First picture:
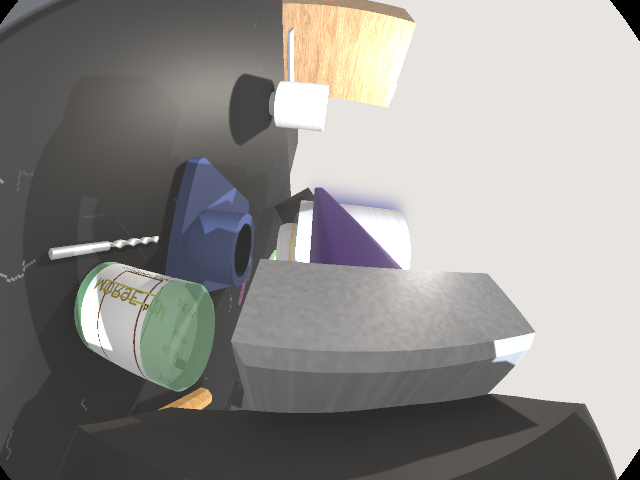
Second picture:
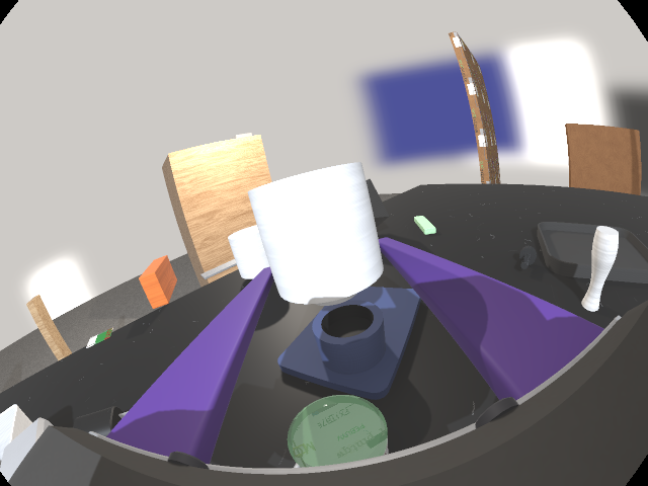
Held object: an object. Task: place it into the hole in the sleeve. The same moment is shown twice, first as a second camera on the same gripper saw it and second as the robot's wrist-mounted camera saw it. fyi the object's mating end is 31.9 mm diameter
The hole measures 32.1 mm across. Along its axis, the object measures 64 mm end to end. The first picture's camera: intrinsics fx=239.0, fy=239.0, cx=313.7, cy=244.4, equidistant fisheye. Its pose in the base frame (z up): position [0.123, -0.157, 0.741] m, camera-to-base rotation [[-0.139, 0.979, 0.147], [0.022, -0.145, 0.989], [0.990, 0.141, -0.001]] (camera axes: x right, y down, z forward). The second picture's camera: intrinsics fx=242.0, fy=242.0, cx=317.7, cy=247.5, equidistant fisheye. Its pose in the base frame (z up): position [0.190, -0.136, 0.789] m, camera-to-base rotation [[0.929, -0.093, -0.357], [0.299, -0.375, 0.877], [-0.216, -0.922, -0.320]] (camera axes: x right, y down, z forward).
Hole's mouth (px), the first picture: [243, 250]
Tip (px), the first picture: [279, 250]
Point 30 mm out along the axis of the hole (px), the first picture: [293, 257]
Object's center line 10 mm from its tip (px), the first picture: [296, 252]
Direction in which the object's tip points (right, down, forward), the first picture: [-1.00, -0.08, -0.05]
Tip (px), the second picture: [334, 292]
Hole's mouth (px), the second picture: [347, 319]
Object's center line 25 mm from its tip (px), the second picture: [323, 250]
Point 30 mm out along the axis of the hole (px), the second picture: [338, 276]
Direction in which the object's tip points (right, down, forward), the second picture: [0.25, 0.94, 0.25]
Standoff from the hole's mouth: 21.4 mm
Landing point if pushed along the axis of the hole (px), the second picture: [340, 322]
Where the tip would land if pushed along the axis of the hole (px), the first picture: [243, 245]

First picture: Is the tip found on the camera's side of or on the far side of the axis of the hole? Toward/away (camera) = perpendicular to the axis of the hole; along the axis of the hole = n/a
Camera's side

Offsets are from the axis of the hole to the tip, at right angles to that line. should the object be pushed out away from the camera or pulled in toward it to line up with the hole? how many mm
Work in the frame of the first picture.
pushed out away from the camera, 2.9 mm

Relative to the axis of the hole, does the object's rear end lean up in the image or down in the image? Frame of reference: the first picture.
Up

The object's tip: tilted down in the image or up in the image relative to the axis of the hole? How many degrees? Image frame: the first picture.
3 deg down
